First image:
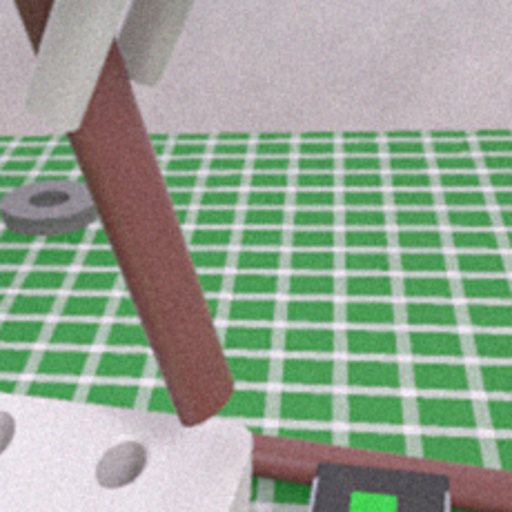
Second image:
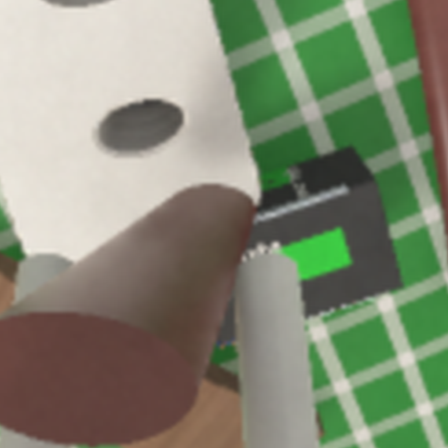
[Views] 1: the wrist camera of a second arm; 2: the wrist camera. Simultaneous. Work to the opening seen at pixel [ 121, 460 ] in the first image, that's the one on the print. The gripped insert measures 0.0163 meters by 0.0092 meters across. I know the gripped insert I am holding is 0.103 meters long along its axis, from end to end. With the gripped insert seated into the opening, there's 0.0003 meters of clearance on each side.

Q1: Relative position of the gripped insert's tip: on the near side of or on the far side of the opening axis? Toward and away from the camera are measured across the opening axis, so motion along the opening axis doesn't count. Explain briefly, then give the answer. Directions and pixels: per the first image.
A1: The first image: tip at (207, 401), opening at (121, 460)
The second image: tip at (211, 209), opening at (140, 127)
Let g be the gap along the axis, d the offset away from the first image's camera, and s the offset to the right in the first image
s ≈ 17.3 mm
In the first image it looks 10.5 mm out along the axis: 0.81 g + 0.59 d - 0.03 s = 10.5
In the second image it looks 13.8 mm across the axis (right is positive): 0.81 d + 0.59 s = 13.8
Solving: g = 10.4 mm, d = 4.4 mm
Answer: far side

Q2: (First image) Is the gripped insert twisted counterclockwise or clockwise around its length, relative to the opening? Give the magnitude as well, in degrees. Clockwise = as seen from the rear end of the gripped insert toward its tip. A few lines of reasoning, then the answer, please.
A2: Across its tip, its midline runs from (188, 400) to (227, 402)
Matched to the opening, that would run from (185, 404) to (229, 398)
So it's rolled about 16° clockwise
Answer: clockwise, 16°

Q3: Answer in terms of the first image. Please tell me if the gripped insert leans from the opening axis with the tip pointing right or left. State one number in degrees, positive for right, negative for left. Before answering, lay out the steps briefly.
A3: Tip at (207, 401)
50 mm back along its center line: (118, 162)
If it were straight, that would be at (209, 144)
The difference has a component of 91.5 px left
At about 6.07 px/mm, that's 91.5 / 6.07 = 15.1 mm
Its rear end leans asin(15.1 / 50) = 18° that way, so its tip points right
Answer: 18

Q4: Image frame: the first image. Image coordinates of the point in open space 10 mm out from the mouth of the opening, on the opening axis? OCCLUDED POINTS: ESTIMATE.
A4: (118, 419)

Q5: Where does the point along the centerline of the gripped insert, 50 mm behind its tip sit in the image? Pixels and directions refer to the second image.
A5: (176, 253)

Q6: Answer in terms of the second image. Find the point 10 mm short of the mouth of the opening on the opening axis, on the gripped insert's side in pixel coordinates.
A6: (139, 143)

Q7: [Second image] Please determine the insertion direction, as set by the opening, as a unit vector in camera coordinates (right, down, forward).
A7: [0.00, -0.21, 0.98]

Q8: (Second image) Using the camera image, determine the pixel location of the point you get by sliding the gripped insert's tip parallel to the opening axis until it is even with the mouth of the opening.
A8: (208, 189)

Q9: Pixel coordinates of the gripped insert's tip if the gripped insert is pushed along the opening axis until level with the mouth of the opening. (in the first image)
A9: (206, 445)

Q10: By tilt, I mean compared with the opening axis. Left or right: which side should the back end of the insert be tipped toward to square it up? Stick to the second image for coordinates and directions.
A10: Right

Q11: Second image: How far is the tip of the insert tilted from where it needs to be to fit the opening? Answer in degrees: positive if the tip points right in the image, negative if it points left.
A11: +8°

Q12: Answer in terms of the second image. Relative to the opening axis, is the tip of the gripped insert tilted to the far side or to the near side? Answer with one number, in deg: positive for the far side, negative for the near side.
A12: 16
